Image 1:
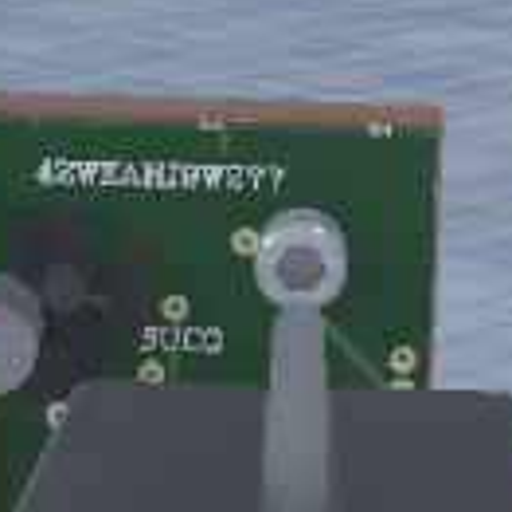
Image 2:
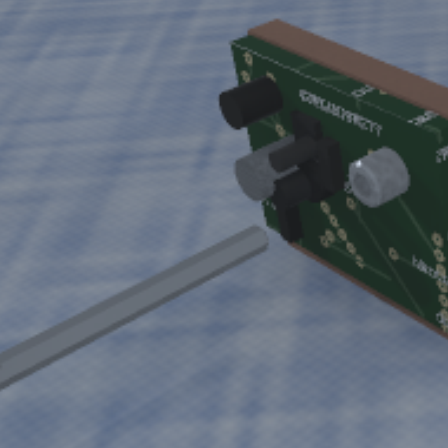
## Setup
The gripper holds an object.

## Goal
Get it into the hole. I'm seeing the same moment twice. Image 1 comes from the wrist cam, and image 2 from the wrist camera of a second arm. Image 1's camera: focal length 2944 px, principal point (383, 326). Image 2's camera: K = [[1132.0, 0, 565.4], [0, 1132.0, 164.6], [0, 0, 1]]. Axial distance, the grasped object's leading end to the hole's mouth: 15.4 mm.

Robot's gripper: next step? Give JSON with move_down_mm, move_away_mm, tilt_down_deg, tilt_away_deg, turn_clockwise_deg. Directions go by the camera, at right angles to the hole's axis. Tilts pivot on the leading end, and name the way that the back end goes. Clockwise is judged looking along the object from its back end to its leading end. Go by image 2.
{"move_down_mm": 0.1, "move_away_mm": 0.1, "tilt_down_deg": 0, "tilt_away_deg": 0, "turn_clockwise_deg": 0}
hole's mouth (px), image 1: (300, 269)
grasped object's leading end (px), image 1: (299, 322)
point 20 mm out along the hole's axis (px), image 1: (298, 343)
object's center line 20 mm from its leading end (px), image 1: (296, 410)
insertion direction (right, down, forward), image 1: [-0.02, -0.26, 0.97]
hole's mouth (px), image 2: (362, 185)
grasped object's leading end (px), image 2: (262, 236)
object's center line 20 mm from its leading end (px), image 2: (108, 315)
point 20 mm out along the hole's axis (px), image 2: (229, 254)
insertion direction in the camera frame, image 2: [0.67, -0.39, 0.63]
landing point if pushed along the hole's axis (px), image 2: (362, 184)
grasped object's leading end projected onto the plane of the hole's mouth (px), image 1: (300, 266)
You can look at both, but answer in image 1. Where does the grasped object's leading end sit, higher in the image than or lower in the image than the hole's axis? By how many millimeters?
0 mm
